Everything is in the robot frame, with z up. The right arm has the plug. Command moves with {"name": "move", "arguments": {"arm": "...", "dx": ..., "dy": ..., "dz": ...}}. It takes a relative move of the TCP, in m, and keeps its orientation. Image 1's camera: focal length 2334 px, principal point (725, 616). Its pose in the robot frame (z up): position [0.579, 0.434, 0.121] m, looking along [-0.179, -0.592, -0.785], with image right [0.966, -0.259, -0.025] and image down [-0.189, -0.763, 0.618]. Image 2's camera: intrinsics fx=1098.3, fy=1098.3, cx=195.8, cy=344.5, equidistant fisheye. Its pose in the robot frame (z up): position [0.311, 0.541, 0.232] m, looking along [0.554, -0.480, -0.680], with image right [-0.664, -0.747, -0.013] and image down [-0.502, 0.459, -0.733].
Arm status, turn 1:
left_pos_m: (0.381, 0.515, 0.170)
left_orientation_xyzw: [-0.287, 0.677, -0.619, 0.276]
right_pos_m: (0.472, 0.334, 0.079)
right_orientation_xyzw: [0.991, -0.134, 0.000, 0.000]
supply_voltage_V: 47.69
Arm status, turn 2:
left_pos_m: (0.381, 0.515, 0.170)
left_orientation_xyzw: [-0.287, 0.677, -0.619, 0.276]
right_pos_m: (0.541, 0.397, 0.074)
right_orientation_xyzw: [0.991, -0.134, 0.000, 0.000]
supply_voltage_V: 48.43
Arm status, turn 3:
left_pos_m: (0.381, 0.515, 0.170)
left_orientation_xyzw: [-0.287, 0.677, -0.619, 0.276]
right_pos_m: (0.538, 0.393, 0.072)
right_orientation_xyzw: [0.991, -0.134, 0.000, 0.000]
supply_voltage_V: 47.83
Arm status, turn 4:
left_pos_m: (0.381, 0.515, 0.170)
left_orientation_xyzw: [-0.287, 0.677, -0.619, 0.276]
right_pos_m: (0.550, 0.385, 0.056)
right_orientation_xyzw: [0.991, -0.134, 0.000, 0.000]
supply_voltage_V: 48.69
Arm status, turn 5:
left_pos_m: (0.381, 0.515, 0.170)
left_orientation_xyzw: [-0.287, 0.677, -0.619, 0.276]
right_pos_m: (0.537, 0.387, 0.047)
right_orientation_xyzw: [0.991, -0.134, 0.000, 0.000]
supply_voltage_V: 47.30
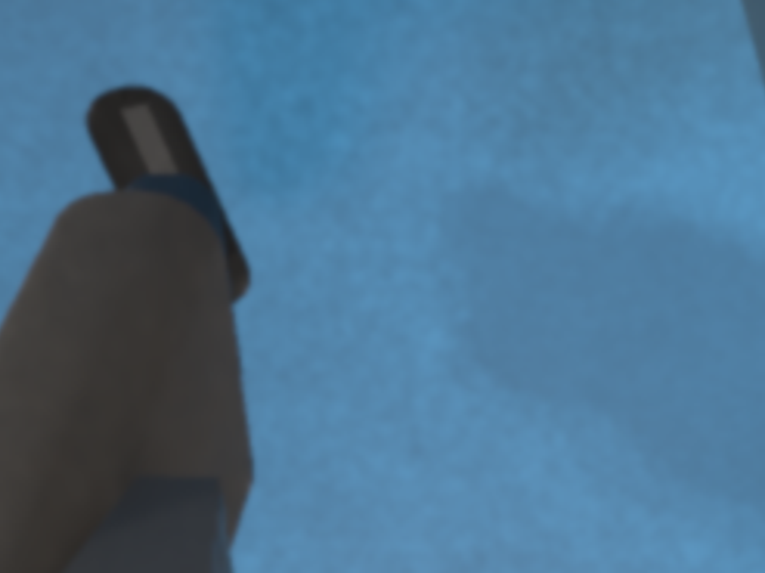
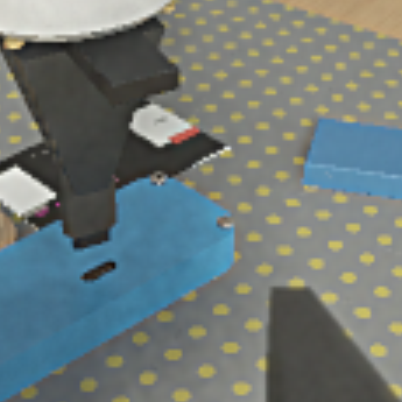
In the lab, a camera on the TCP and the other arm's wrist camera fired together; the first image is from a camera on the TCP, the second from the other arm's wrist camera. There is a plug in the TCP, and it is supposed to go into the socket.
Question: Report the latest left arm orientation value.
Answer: [-0.287, 0.677, -0.619, 0.276]
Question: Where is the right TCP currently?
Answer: (0.537, 0.387, 0.047)
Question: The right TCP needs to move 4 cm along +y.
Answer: {"name": "move", "arguments": {"arm": "right", "dx": 0.000, "dy": 0.040, "dz": 0.000}}
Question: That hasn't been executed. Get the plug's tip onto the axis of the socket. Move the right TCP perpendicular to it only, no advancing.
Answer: {"name": "move", "arguments": {"arm": "right", "dx": -0.003, "dy": 0.000, "dz": 0.000}}
